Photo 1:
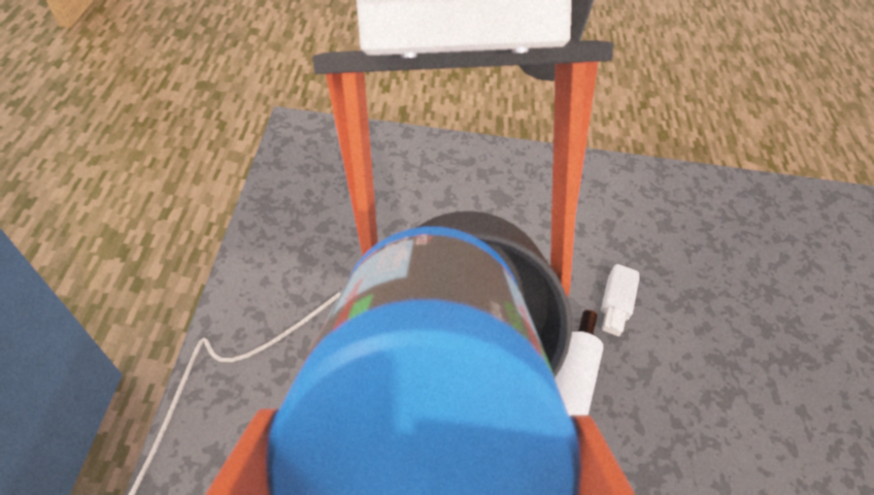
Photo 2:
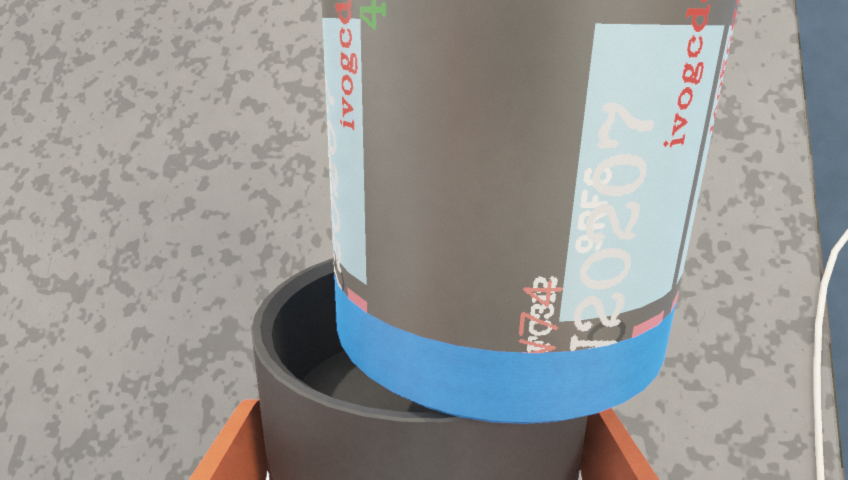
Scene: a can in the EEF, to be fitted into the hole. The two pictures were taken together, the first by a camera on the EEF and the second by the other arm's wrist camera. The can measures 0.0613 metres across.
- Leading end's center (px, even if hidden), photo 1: [431, 312]
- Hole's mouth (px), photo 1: [471, 331]
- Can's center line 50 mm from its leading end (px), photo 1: [428, 381]
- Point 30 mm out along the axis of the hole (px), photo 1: [477, 371]
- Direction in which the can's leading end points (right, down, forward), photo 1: [0.01, -0.24, 0.97]
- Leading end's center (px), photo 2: [495, 324]
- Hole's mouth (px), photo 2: [425, 307]
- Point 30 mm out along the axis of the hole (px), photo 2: [426, 168]
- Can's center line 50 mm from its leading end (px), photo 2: [515, 56]
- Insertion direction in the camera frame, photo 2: [-0.01, 0.93, 0.36]
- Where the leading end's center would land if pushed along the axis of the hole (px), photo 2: [495, 328]
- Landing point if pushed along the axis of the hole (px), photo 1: [431, 311]
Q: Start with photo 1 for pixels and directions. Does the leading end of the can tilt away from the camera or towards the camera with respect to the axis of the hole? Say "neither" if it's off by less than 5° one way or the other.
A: neither
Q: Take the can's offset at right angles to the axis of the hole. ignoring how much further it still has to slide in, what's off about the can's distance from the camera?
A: it's too close
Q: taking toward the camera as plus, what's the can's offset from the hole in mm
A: +9 mm
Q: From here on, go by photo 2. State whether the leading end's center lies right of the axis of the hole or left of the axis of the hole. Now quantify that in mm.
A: Right, 14 mm
